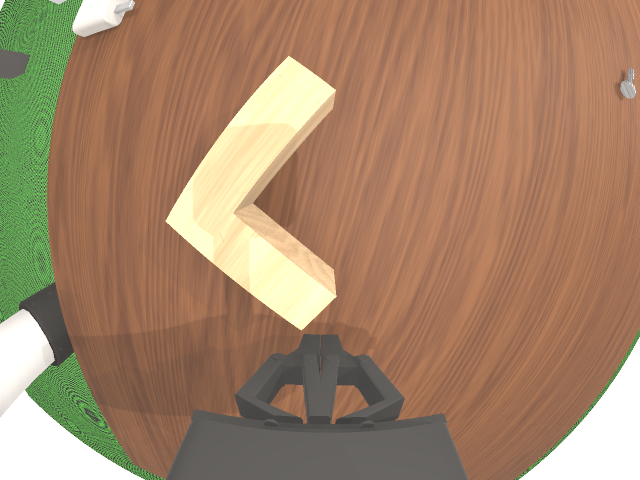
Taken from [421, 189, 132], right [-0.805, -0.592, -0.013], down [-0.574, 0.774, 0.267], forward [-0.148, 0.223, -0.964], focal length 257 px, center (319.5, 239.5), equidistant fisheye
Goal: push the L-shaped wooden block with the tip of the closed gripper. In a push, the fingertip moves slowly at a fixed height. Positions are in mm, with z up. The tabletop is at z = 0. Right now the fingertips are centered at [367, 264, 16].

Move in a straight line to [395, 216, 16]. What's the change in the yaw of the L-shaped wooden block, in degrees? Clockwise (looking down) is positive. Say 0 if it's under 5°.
-17

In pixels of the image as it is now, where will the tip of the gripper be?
[332, 250]

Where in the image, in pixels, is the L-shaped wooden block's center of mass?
[259, 200]
